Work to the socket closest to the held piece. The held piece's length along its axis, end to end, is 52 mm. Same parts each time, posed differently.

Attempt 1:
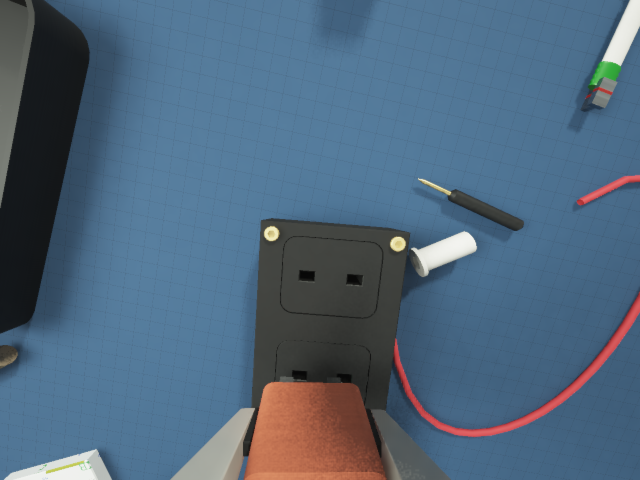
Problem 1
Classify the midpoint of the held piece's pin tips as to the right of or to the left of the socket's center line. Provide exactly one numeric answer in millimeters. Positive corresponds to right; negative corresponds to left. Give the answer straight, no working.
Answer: -6
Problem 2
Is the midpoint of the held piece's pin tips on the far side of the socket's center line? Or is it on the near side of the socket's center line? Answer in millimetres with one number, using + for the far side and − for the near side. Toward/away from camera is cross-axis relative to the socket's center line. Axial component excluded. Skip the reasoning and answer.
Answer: -1
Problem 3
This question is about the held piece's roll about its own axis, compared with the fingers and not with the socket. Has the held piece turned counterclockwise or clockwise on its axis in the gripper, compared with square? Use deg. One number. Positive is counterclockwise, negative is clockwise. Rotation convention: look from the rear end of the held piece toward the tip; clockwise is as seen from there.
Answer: -2
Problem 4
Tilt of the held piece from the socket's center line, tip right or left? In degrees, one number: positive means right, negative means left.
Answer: -2
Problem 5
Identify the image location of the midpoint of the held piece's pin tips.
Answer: (310, 380)
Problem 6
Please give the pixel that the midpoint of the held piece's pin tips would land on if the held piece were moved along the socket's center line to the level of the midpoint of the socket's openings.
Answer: (310, 376)
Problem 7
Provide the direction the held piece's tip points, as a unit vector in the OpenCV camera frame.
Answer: [-0.04, -0.15, 0.99]
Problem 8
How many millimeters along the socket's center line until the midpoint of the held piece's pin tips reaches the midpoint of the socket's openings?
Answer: 3 mm

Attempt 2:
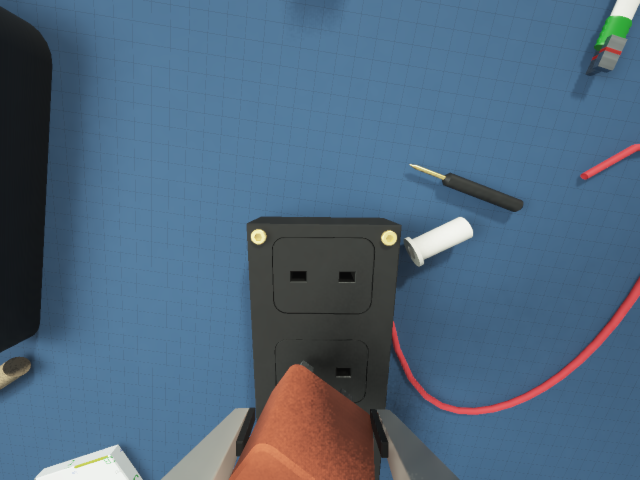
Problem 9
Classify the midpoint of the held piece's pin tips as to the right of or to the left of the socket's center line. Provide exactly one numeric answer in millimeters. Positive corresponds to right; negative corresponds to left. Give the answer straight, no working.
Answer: 2
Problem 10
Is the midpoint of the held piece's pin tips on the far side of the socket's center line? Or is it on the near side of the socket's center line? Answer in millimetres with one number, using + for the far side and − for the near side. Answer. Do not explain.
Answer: 0
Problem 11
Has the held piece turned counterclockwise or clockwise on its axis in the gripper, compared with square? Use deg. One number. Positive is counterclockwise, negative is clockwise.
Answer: -32
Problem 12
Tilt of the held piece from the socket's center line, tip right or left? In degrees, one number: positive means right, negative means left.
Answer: 11
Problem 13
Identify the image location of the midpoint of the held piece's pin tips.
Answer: (325, 380)
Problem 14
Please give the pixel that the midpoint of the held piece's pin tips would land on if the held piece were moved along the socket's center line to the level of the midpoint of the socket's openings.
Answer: (325, 372)
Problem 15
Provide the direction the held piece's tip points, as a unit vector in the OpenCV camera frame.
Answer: [0.20, -0.16, 0.97]
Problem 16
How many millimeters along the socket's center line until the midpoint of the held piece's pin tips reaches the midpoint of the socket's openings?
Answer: 5 mm

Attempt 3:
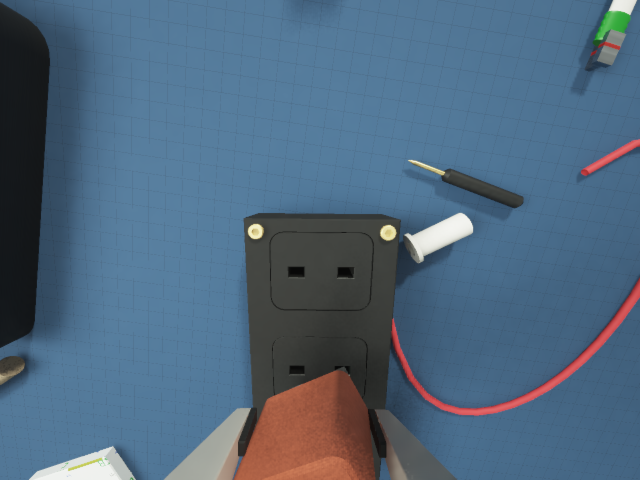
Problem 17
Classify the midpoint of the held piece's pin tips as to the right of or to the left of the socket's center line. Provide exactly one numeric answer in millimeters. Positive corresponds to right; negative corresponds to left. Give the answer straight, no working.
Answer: 0
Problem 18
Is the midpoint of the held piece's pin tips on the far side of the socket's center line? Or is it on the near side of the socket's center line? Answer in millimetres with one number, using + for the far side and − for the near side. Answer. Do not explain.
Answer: 3
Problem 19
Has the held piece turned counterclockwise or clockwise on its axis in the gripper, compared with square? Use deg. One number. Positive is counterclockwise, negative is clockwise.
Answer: 29
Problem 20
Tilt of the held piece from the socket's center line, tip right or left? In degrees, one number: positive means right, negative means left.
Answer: 7
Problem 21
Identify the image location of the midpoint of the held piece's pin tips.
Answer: (319, 380)
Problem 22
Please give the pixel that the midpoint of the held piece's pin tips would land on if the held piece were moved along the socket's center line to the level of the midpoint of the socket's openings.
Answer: (319, 375)
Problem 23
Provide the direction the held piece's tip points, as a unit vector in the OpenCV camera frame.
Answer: [0.13, -0.15, 0.98]
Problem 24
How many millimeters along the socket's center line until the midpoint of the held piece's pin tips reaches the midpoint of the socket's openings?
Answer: 3 mm

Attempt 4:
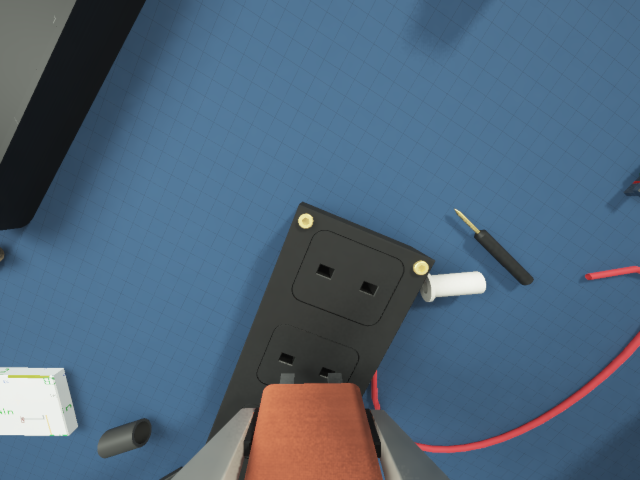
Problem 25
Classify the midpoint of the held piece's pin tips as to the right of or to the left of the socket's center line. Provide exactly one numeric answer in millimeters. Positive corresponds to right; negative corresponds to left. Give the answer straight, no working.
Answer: 2
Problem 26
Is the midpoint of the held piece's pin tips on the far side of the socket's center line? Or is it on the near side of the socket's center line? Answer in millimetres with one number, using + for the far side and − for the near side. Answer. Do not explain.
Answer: -1
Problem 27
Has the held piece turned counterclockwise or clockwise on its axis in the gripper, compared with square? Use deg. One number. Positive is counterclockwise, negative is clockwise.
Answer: 0
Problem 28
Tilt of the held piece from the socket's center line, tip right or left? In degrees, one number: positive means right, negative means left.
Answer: -2
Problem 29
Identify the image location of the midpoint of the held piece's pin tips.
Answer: (311, 376)
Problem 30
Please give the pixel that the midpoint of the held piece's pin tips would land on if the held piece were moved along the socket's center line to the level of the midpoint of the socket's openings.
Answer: (311, 365)
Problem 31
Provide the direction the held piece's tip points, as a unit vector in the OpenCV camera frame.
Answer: [-0.03, -0.24, 0.97]
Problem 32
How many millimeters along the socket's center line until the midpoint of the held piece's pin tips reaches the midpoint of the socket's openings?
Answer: 7 mm

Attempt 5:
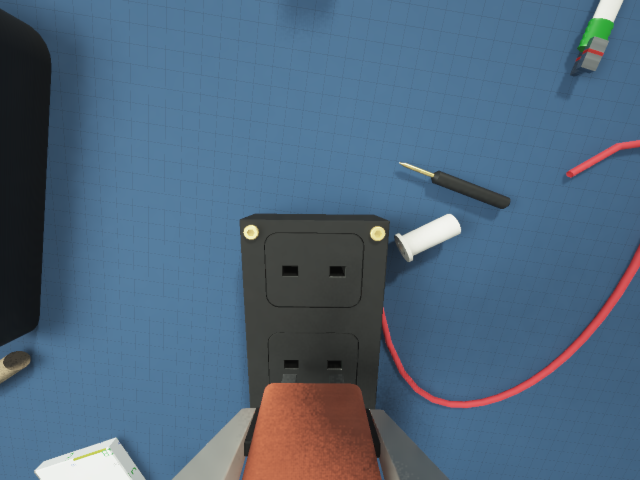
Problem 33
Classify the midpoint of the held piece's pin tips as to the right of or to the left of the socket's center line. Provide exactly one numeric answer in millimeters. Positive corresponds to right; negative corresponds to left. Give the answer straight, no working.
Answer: 0
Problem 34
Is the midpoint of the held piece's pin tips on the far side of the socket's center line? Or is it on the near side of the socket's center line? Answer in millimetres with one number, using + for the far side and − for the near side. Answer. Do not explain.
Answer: 0
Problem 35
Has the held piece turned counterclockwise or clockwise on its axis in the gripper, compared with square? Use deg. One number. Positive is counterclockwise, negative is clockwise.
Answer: 0
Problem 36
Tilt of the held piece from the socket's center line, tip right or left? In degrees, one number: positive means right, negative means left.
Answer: 0
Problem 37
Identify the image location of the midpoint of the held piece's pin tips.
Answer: (312, 377)
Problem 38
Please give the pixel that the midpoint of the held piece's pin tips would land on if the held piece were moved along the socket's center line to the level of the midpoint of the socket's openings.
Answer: (313, 364)
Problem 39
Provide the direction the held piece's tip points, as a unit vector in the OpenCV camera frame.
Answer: [0.00, -0.22, 0.98]
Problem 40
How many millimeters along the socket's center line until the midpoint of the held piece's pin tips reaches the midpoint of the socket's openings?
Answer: 8 mm

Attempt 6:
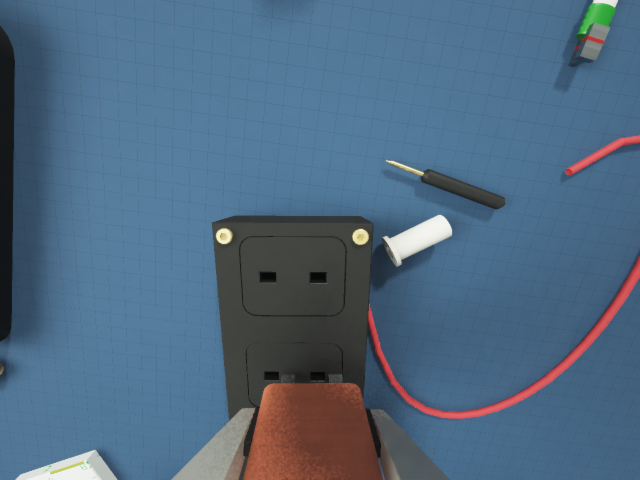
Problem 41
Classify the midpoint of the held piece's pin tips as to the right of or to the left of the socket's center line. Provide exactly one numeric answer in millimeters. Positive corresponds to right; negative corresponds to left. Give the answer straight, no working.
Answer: 8
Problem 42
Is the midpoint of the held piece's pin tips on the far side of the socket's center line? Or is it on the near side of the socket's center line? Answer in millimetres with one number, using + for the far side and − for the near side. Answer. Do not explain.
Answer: -1
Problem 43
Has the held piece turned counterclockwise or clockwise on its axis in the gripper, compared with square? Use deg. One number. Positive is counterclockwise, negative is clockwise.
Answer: 0
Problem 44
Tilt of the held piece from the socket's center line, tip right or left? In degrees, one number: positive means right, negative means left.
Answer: -1
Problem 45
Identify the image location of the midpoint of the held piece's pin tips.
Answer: (311, 377)
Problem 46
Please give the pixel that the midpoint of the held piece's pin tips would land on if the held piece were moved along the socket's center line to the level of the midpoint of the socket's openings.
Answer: (311, 376)
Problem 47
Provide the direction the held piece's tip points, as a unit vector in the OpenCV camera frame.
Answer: [-0.02, -0.21, 0.98]
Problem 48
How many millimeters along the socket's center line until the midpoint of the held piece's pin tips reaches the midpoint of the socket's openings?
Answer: 0 mm

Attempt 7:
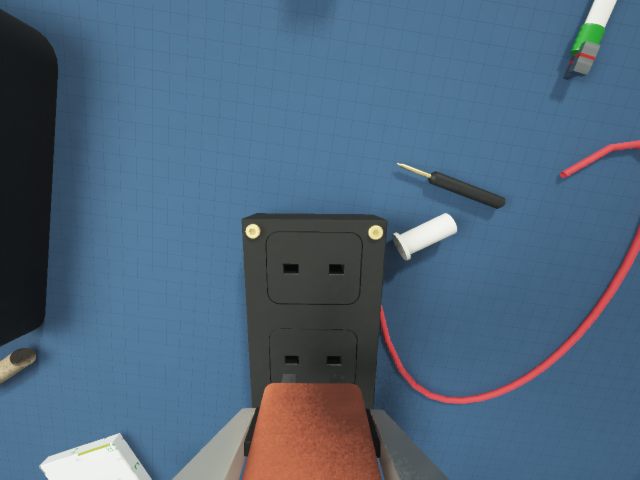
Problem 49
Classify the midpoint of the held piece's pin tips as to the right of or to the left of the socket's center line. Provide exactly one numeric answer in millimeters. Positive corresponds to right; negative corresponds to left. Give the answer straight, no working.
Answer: 0
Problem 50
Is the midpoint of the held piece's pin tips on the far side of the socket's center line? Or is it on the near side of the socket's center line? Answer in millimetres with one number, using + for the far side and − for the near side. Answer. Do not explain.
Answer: 0
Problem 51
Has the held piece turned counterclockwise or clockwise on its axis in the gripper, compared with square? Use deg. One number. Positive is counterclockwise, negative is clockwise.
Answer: 0
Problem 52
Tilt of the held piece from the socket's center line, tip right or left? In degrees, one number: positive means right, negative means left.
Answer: 0
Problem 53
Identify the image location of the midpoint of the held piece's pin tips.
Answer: (312, 377)
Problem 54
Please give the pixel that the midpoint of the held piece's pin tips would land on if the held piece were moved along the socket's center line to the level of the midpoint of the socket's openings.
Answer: (313, 360)
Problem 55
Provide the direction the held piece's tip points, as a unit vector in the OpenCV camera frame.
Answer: [0.00, -0.22, 0.98]
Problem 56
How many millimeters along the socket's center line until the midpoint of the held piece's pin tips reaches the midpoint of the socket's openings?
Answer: 12 mm

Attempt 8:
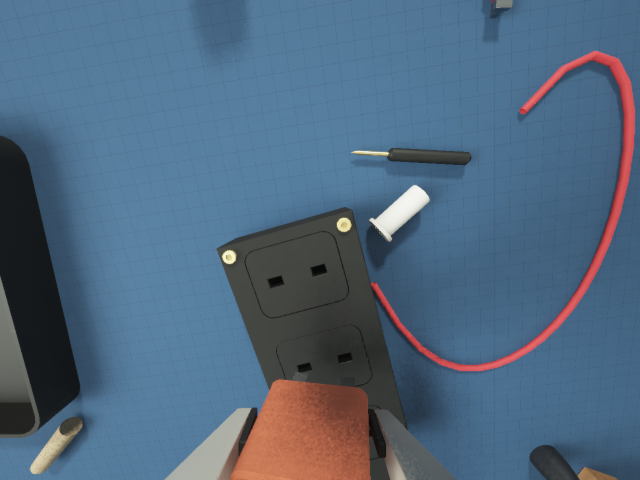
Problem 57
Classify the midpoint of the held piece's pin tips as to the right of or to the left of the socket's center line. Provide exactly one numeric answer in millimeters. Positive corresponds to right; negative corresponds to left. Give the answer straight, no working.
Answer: 0
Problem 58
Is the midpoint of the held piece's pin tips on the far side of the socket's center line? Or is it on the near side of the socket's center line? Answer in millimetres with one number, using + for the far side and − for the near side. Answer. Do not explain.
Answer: -2
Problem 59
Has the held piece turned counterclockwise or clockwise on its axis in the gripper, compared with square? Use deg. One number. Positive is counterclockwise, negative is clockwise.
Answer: 3
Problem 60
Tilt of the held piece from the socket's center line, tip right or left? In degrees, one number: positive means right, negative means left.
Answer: 10
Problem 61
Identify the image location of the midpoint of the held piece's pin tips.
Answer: (324, 377)
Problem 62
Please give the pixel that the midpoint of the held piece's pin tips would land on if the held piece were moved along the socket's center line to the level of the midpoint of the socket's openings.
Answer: (323, 359)
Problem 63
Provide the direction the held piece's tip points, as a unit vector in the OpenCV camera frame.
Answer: [0.18, -0.22, 0.96]
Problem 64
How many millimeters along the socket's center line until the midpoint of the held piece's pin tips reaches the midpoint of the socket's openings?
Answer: 13 mm
